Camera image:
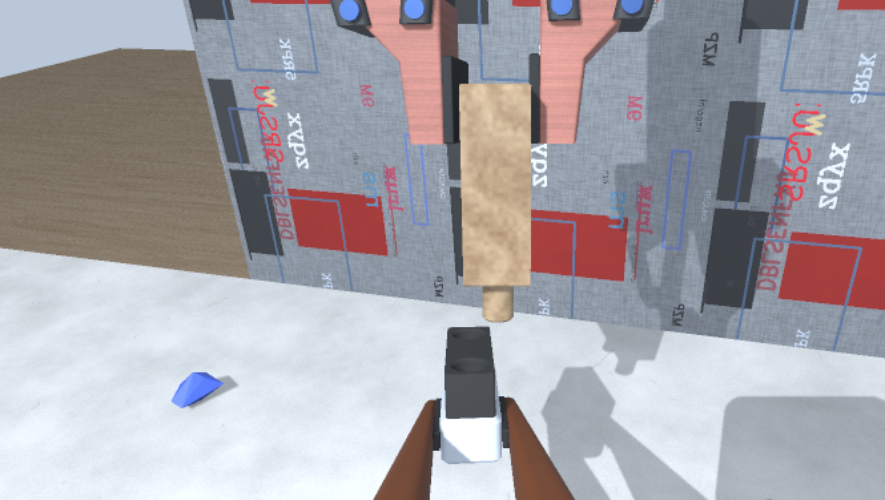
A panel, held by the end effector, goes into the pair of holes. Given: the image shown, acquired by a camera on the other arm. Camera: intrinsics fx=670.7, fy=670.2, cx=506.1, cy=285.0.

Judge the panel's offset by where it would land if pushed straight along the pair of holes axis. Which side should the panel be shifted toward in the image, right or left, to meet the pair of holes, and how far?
Left, 8.2 mm

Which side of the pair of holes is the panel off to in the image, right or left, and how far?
Right, 8.2 mm

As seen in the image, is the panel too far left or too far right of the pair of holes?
Too far right
